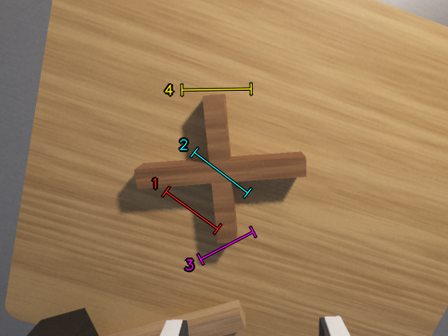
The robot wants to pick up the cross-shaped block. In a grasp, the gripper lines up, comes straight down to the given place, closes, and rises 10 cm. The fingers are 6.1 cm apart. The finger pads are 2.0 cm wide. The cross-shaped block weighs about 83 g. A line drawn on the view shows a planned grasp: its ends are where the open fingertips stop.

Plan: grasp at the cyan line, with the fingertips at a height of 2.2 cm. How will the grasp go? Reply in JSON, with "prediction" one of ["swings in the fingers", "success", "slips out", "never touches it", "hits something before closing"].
{"prediction": "success"}
